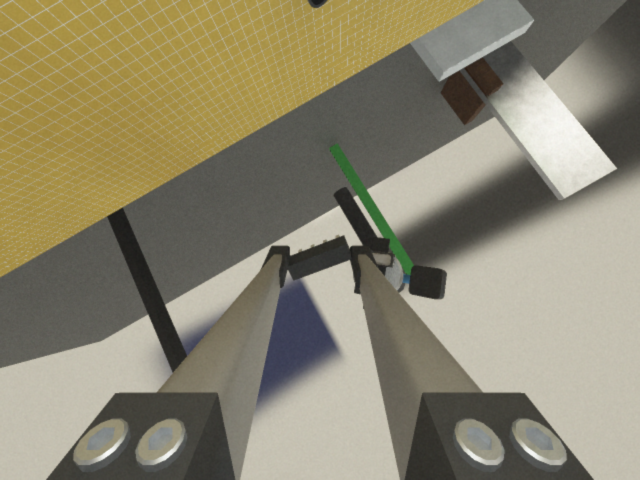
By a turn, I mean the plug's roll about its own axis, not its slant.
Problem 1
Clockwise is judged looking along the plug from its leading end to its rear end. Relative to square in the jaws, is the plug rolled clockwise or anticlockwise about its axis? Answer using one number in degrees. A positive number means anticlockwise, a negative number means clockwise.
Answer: -23
